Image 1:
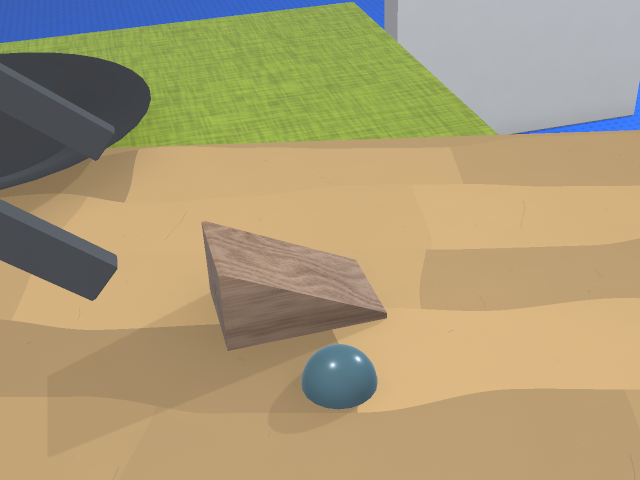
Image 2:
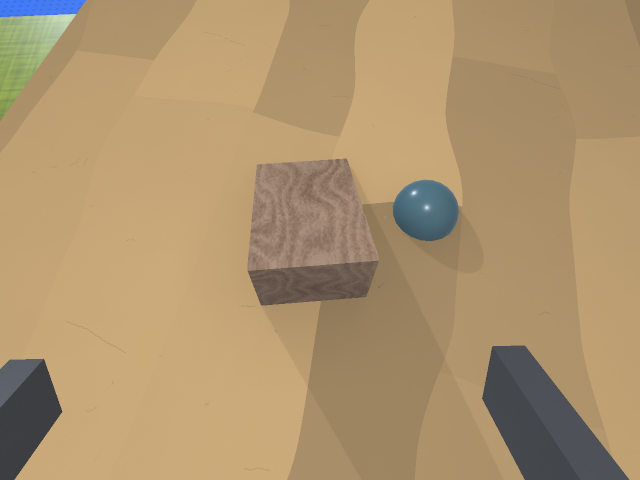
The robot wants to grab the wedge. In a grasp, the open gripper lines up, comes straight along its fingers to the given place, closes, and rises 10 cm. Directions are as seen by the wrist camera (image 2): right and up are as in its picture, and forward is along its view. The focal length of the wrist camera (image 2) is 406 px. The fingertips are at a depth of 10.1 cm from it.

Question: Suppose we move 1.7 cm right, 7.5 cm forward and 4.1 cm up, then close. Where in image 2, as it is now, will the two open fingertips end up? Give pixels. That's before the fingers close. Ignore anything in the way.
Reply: (209, 226) and (455, 221)

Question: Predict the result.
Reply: It's held firmly, and lifts cleanly.
